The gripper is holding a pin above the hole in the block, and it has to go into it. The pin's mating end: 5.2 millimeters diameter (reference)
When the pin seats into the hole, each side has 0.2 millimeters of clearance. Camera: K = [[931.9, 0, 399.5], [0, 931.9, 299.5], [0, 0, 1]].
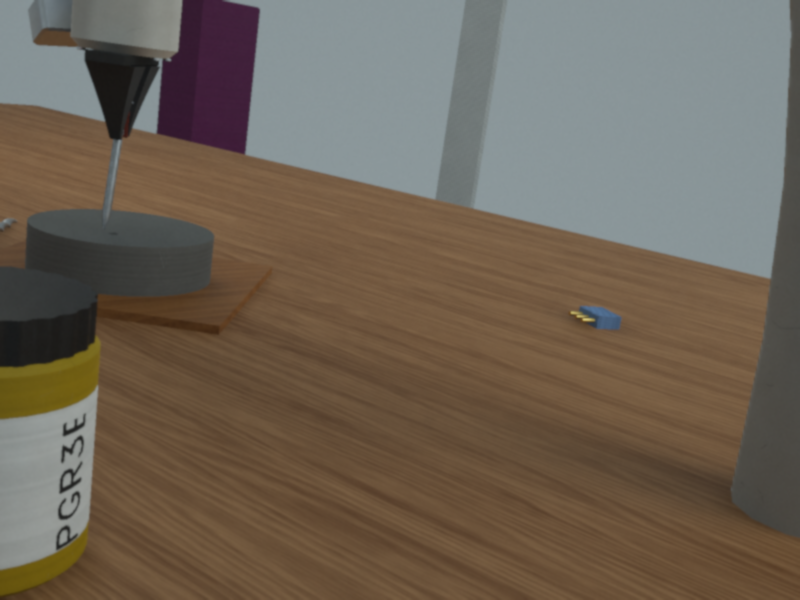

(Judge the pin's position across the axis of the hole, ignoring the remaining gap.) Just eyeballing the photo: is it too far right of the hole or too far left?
It's too far left.
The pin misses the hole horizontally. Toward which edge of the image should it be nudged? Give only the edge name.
right
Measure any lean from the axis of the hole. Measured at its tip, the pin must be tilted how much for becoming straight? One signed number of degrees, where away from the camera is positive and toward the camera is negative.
+15.5°
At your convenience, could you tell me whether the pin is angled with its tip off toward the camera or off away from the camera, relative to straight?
Toward
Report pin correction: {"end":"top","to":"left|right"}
{"end":"top","to":"left"}
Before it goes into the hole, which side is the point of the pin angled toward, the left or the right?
It's angled toward the left.
